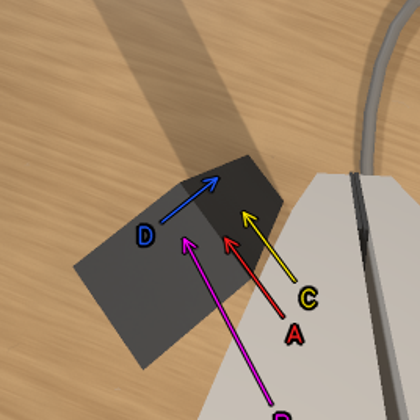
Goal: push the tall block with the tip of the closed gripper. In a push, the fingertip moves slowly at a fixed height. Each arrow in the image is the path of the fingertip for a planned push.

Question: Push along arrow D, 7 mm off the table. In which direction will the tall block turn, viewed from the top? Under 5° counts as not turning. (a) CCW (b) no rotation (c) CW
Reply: c

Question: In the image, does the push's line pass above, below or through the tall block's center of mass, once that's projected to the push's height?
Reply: Above it

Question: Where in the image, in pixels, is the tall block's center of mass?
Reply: (215, 222)

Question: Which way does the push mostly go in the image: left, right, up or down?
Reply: right

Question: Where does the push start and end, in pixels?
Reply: From (161, 222) to (217, 178)
